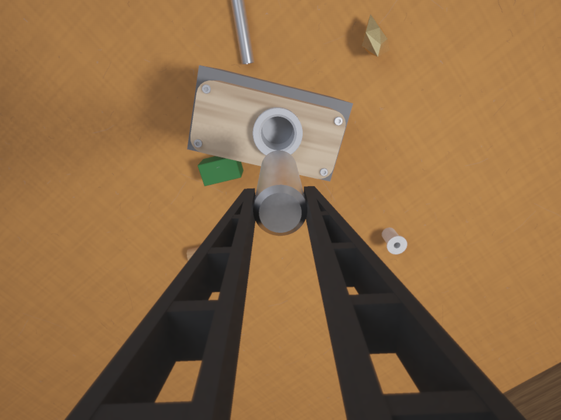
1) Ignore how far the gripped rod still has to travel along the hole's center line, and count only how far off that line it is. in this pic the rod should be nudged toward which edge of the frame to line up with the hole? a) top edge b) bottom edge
a
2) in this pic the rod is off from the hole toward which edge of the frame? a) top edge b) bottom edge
b
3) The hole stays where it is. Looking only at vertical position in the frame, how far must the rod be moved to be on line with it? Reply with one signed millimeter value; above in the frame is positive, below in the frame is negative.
+10 mm
